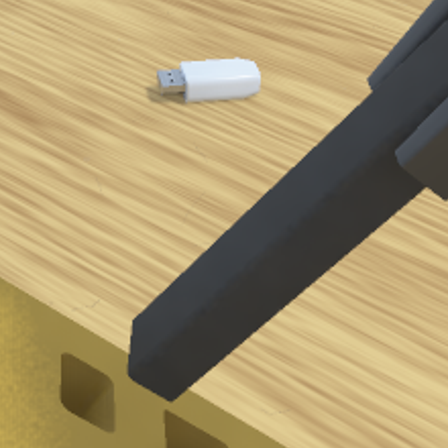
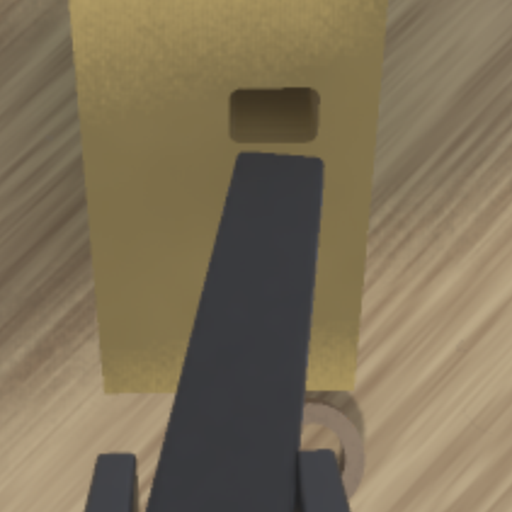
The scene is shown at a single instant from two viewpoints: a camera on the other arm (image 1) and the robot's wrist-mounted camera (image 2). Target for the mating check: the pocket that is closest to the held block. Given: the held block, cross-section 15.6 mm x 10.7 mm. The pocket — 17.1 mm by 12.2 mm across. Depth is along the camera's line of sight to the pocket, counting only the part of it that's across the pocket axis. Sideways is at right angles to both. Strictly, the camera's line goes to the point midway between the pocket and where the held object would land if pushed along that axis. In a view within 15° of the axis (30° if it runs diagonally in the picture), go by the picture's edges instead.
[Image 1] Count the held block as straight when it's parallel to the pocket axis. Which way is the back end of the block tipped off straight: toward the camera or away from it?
The back end is tipped toward the camera.
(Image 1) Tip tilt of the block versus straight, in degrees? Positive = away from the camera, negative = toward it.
+9°
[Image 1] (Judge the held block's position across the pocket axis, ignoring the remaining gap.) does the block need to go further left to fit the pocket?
yes
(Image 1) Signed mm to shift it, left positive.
5 mm
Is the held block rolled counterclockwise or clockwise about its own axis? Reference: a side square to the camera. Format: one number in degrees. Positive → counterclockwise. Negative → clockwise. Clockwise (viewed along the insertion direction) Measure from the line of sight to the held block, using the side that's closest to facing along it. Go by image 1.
29
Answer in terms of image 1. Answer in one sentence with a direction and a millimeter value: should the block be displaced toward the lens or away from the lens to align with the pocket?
It should be displaced 2 mm toward the lens.
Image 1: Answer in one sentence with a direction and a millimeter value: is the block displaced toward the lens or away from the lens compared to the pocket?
It is displaced 2 mm away from the lens.
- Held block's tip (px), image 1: (153,360)
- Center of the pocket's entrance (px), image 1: (88,392)
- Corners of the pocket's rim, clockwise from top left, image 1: (61,348), (113,378), (115,437), (60,406)
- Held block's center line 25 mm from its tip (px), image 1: (243,279)
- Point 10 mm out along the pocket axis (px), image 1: (120,356)
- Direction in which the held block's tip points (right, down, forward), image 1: [-0.61, 0.44, 0.66]
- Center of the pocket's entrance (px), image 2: (274,116)
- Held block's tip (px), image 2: (279,178)
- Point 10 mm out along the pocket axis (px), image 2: (278,145)
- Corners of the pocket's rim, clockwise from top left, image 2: (229,88), (320,87), (317,142), (229,143)
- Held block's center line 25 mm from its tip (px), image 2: (263,272)
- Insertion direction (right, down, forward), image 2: [-0.01, -0.44, 0.90]
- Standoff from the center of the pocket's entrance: 13 mm
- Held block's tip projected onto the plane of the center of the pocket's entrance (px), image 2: (274,140)
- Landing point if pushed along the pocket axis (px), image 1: (111,404)
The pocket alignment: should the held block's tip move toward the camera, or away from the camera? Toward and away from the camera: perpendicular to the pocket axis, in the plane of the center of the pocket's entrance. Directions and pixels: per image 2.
Toward
